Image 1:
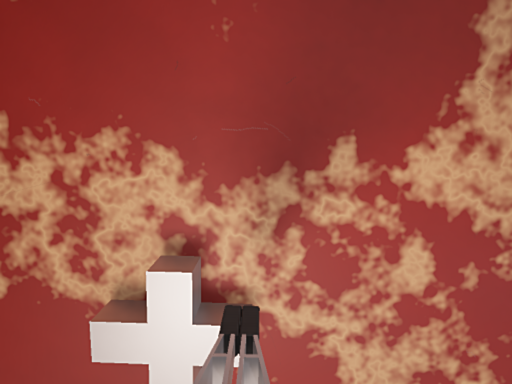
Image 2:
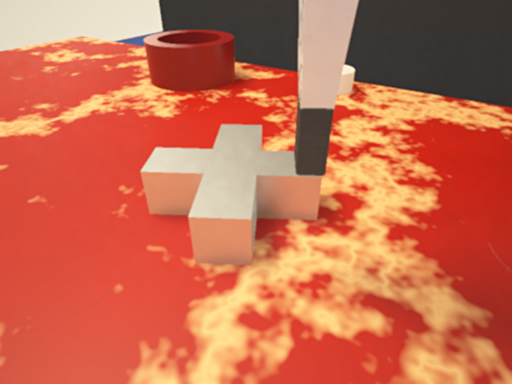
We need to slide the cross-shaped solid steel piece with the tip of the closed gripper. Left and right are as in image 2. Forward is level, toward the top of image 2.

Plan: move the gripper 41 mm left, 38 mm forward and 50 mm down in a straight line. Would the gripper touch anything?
Yes
